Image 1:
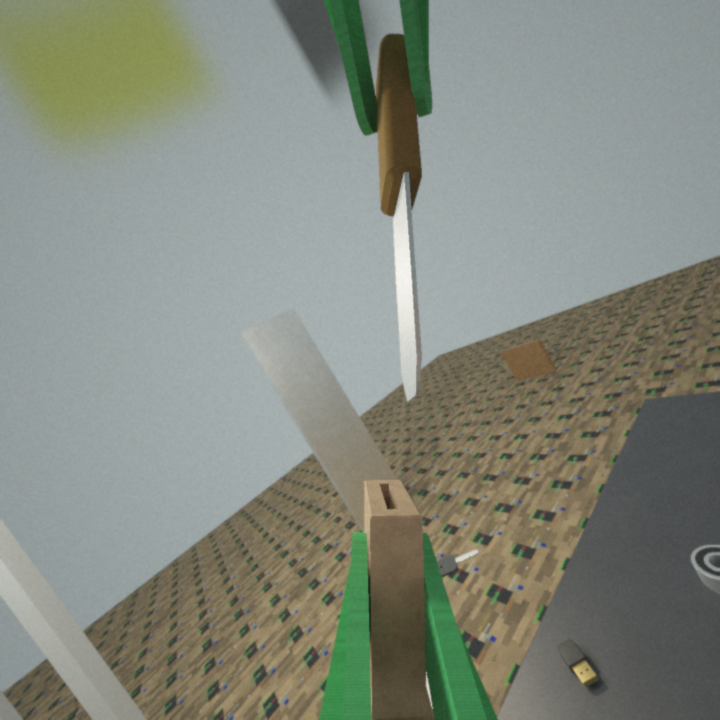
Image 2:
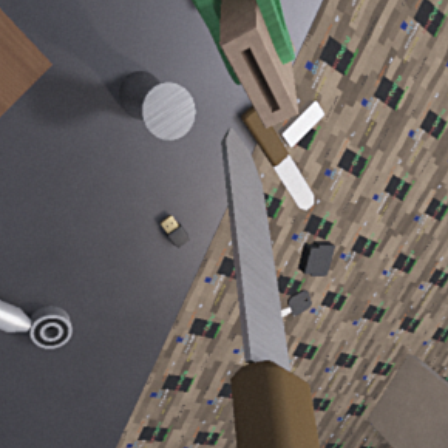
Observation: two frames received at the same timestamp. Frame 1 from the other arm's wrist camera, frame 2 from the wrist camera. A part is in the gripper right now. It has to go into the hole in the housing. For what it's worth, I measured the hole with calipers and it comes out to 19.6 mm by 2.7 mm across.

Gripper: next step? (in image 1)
Swing the part's tail end 11 deg nearer to the camera, pivoting on its tip. Shift the part 6 mm to the left. Then push it straight in.

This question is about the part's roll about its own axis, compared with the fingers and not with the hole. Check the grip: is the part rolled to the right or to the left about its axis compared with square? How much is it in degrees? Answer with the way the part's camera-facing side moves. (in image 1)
right, 28 deg

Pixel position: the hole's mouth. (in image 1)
(388,494)

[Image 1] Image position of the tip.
(412,398)

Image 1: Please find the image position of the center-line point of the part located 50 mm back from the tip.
(402,228)

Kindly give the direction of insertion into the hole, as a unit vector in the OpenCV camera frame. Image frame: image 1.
[0.01, 1.00, -0.08]

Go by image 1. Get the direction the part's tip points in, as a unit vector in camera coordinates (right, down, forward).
[0.02, 0.96, -0.27]

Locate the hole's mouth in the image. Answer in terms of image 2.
(261,82)

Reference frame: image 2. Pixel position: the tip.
(239,139)

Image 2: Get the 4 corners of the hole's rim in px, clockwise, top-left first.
(240,52), (249,47), (280,109), (272,113)

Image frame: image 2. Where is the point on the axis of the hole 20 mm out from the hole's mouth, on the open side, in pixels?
(264,125)

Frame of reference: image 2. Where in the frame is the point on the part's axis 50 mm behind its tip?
(263,323)

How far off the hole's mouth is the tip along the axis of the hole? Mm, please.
23 mm

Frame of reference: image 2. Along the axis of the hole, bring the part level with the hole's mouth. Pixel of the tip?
(238,88)

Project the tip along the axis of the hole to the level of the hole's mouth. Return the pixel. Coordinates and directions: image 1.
(414,495)
